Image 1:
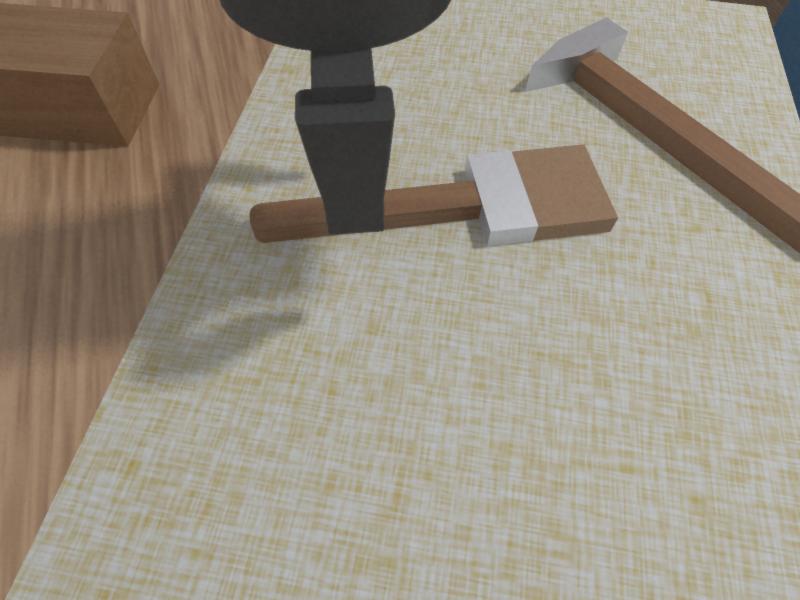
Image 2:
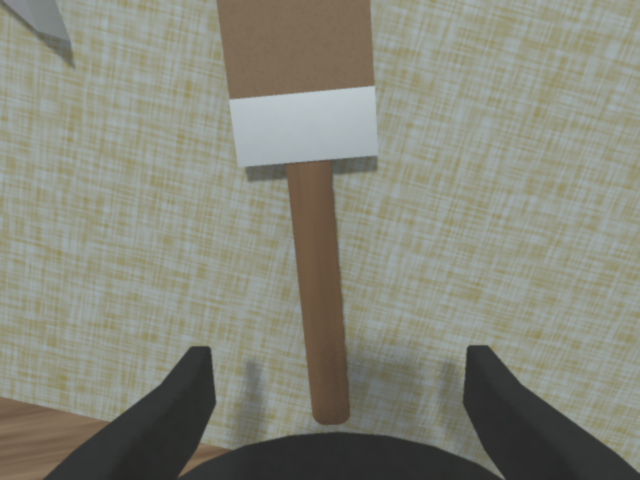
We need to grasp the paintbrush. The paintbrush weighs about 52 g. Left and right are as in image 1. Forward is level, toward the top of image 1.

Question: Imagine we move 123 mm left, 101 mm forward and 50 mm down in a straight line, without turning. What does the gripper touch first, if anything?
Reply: Nothing
